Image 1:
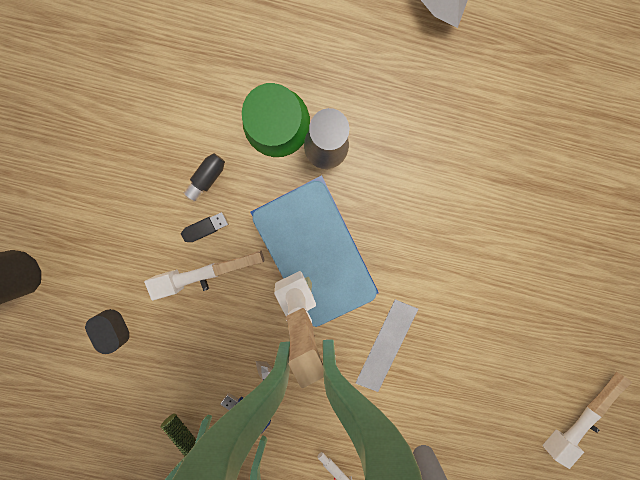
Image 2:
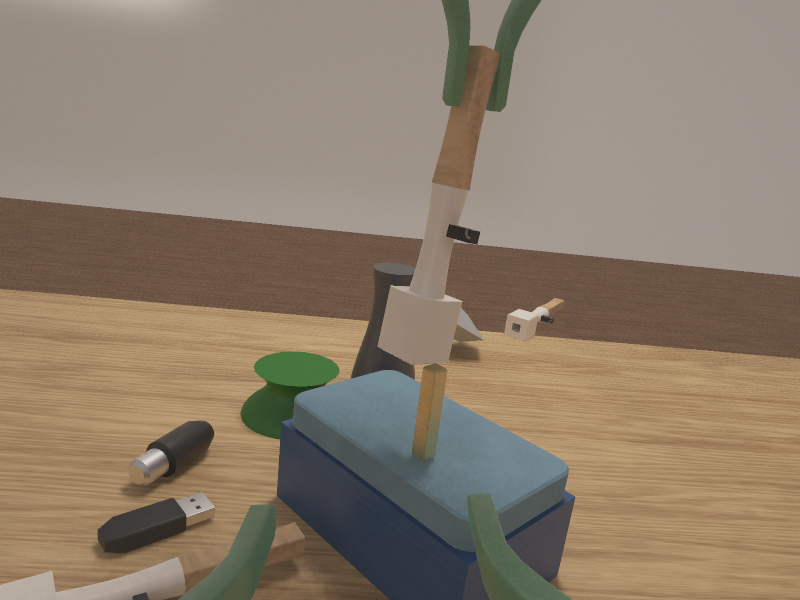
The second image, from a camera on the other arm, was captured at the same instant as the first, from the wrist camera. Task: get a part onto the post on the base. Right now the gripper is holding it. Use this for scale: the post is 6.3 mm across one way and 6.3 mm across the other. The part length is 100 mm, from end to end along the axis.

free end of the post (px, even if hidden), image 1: [304, 297]
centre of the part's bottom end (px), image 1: [293, 289]
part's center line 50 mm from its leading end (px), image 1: [298, 315]
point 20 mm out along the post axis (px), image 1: [303, 308]
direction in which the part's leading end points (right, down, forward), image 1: [-0.13, -0.09, 0.99]
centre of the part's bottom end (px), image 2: [412, 354]
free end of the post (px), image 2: [435, 367]
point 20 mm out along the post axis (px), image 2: [443, 311]
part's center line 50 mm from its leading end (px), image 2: [445, 209]
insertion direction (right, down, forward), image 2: [-0.11, 0.95, 0.29]
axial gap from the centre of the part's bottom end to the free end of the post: 2.2 mm
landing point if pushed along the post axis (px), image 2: [411, 360]
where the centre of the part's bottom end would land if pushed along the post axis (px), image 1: [294, 288]
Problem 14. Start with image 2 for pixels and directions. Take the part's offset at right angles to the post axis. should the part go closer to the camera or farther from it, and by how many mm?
closer to the camera, 2.8 mm
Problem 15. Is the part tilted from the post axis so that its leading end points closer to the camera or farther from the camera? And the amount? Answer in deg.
closer, 6.2 degrees
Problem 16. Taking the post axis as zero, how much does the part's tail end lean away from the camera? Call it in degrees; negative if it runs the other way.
6.2
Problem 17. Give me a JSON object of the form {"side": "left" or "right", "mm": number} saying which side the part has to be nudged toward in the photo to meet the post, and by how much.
{"side": "right", "mm": 8.3}
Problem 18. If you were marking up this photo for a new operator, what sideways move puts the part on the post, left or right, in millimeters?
Right, 8.3 mm
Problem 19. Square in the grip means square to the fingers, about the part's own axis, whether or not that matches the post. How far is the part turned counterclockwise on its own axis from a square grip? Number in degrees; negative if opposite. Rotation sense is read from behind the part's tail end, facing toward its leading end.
22.4
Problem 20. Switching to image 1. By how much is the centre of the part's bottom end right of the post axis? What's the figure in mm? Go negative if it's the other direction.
-7.6
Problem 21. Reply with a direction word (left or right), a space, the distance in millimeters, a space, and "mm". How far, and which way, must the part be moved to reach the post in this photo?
right 7.6 mm
